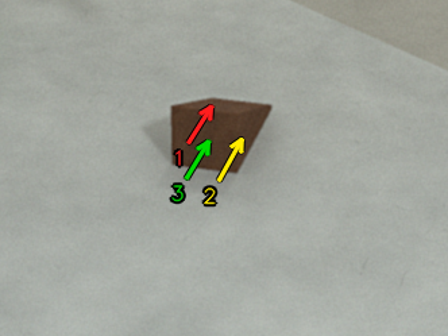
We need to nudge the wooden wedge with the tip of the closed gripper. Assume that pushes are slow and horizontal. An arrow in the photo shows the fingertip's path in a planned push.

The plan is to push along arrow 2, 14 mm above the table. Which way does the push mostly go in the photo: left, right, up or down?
up

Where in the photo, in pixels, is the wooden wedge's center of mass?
(218, 125)

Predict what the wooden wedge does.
It slides, and turns counterclockwise by about 25° (seen from above).
